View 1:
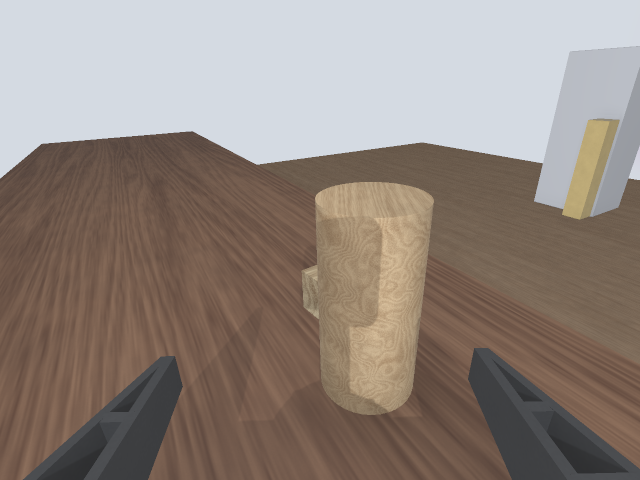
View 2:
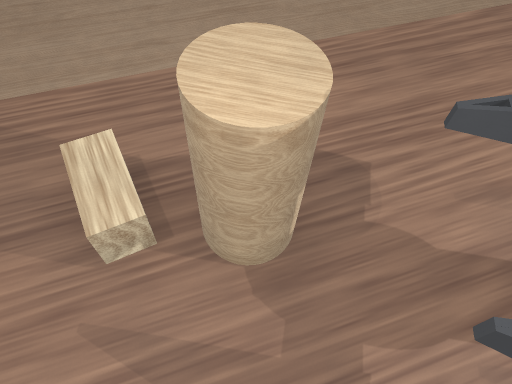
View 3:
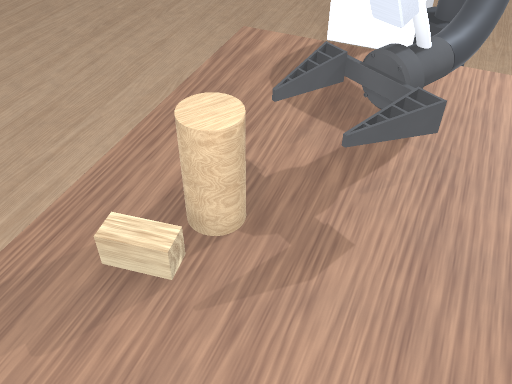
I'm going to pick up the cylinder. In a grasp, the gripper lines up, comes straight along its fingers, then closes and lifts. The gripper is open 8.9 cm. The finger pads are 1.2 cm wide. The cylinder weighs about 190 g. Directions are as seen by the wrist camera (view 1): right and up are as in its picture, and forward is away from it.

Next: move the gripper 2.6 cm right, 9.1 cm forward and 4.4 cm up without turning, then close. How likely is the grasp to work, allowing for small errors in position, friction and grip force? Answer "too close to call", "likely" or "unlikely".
likely
